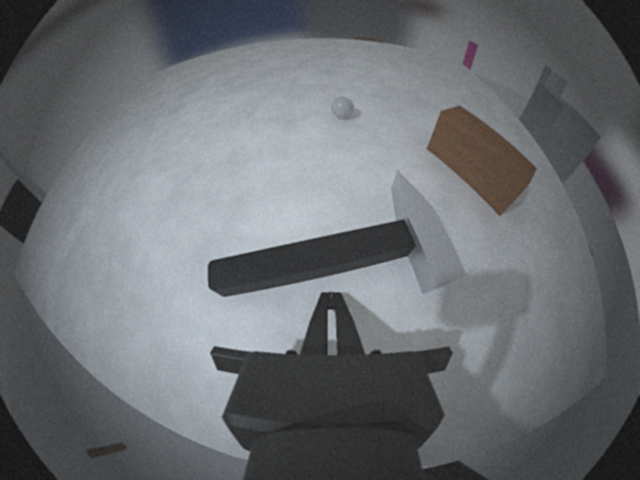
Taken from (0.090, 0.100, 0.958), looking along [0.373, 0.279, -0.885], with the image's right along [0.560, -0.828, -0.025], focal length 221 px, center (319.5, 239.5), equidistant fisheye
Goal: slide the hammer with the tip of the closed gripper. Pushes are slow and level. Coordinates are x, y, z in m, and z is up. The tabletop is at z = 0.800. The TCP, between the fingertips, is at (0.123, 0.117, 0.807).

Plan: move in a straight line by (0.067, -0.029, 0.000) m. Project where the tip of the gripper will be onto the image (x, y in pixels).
(407, 242)

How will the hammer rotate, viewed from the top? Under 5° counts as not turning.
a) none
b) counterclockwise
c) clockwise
c

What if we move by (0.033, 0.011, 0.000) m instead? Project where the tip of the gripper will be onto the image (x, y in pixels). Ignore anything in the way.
(343, 250)

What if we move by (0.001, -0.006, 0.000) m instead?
(339, 297)
